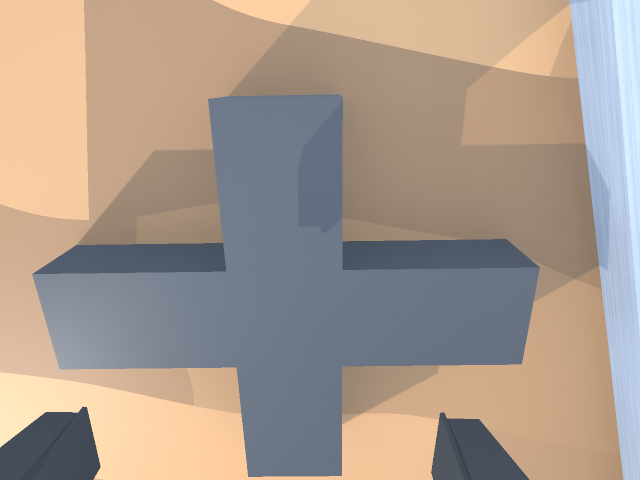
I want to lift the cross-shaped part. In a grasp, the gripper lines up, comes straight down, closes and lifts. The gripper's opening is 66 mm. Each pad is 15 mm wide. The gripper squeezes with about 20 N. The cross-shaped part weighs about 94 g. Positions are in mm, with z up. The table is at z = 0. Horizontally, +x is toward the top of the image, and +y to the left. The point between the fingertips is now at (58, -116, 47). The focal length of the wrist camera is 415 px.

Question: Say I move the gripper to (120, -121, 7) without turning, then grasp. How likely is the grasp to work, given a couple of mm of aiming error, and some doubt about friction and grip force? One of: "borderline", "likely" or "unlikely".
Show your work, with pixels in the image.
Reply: Open fingertips: (154, 94) and (440, 98)
Their height above the table: 7 mm
Way in: clear.
The fingers overlap it by 12 mm from their tips.
Width at the pads: 27 mm
Once gripped, the pads press on it head-on.
Weight: about 94 g
Center of mass: (289, 302), 50 mm horizontally from the middle of where it's gripped
The pads can hold that.
Answer: likely
